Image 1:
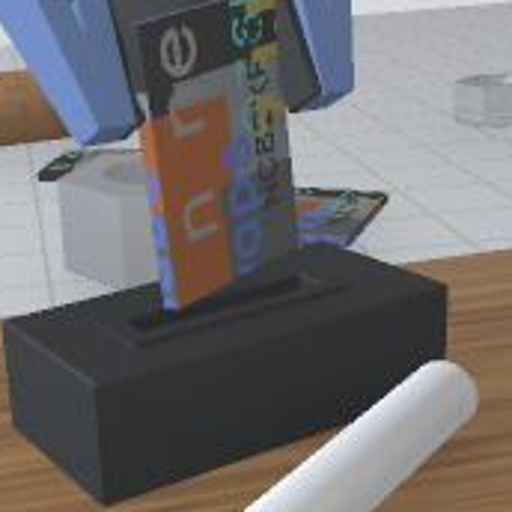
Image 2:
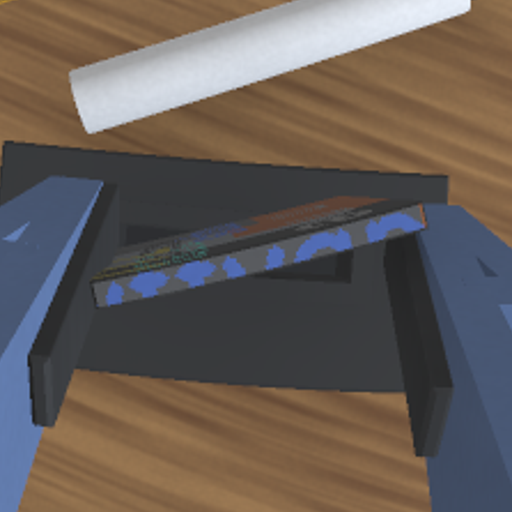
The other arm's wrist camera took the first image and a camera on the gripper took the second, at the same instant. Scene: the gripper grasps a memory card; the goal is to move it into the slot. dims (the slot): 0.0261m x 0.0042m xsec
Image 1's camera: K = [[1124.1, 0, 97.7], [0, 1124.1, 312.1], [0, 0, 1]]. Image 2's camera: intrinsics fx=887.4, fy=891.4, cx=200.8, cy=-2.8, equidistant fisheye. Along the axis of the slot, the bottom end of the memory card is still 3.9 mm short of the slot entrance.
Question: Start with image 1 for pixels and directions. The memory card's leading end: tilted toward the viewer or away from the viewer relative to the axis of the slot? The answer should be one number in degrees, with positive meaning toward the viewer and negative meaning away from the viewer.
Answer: 0

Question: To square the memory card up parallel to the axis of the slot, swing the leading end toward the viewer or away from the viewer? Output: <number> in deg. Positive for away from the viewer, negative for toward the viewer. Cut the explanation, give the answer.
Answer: 0

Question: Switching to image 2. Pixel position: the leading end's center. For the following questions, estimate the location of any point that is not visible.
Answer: (231, 232)

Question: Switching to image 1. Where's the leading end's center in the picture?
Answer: (235, 275)

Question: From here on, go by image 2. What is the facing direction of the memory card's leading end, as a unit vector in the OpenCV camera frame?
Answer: [-0.03, 0.21, 0.98]

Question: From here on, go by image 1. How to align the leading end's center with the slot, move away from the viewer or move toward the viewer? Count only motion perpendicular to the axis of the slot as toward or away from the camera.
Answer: away

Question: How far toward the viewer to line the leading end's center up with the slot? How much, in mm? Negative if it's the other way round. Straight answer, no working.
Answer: -1.8

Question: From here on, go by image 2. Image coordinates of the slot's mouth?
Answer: (230, 253)

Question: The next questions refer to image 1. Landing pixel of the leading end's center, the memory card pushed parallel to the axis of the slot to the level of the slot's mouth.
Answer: (236, 305)

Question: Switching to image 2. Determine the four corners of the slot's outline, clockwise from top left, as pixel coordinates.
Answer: (113, 223), (351, 242), (348, 280), (110, 261)

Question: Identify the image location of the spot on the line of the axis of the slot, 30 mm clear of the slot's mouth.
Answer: (230, 262)

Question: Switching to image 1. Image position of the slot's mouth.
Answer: (225, 300)

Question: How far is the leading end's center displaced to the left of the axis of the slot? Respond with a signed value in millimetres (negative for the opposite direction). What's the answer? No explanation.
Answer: -1.4

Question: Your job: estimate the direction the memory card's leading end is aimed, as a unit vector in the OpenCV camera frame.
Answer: [0.16, 0.93, 0.34]

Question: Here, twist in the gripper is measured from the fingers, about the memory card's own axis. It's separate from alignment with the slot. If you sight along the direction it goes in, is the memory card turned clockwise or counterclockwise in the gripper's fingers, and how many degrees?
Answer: Counterclockwise, 18 degrees

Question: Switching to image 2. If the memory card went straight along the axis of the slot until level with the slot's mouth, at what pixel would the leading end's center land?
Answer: (231, 232)

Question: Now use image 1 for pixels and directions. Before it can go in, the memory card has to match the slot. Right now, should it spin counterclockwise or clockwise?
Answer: clockwise

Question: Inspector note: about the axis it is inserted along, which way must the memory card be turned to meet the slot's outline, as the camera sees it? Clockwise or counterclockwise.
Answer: clockwise

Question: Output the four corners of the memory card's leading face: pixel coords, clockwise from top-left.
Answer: (164, 309), (286, 243), (300, 245), (178, 311)

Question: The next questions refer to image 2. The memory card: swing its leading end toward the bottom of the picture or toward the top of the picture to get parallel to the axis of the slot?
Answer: down

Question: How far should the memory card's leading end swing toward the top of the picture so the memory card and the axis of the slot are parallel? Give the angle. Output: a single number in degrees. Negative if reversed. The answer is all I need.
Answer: -3

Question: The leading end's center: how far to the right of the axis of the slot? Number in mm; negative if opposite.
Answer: 0.1

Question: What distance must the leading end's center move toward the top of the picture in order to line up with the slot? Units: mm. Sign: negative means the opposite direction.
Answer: -2.3
